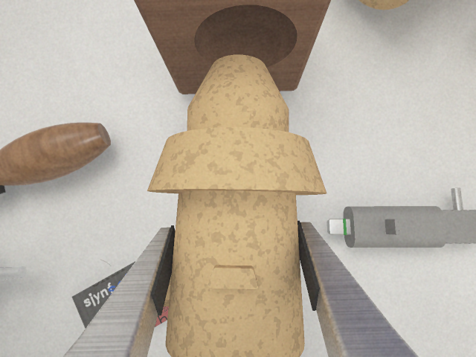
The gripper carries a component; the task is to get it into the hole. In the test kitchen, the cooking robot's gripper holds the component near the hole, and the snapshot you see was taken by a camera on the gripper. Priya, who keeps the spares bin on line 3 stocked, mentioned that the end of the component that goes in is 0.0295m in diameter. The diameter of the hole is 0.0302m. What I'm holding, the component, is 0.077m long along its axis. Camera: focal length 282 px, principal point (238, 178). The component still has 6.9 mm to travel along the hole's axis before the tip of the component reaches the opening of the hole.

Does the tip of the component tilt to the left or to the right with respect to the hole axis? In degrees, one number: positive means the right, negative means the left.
2

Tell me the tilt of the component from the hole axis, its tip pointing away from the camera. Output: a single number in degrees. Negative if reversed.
-5

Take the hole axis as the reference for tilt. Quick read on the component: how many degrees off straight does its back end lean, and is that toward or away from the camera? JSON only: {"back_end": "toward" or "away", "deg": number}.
{"back_end": "away", "deg": 5}

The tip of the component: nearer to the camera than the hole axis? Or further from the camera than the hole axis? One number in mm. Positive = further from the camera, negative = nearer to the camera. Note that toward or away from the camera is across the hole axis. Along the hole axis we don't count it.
2

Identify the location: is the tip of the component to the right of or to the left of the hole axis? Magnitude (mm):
2 mm left

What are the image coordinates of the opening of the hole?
(245, 43)

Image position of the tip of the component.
(238, 68)

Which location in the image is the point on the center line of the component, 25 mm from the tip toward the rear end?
(237, 150)

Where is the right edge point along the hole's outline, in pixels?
(296, 41)

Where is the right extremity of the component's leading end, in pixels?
(265, 68)

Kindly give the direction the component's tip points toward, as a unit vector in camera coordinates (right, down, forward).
[0.01, -1.00, 0.08]

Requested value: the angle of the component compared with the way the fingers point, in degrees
54

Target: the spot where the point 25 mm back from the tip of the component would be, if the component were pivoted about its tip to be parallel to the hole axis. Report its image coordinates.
(240, 149)

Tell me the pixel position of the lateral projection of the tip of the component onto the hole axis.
(246, 65)

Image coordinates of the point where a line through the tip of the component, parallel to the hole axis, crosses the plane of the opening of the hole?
(238, 47)
